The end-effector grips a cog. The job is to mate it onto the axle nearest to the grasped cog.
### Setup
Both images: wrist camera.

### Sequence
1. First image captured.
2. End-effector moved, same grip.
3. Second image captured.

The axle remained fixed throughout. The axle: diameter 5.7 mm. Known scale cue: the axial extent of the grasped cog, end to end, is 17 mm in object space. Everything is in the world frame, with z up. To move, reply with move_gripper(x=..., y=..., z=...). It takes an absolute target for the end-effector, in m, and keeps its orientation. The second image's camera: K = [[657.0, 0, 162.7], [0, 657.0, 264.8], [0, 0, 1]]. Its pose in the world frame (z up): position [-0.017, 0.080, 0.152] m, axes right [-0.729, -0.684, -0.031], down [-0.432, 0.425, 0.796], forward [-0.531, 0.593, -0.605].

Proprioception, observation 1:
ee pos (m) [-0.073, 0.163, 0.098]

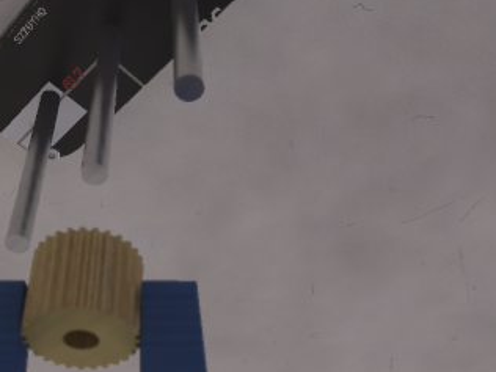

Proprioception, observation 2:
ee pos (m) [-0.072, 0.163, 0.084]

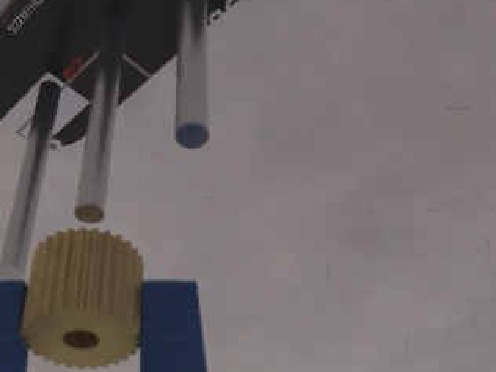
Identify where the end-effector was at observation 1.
[-0.073, 0.163, 0.098]
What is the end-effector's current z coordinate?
0.084 m
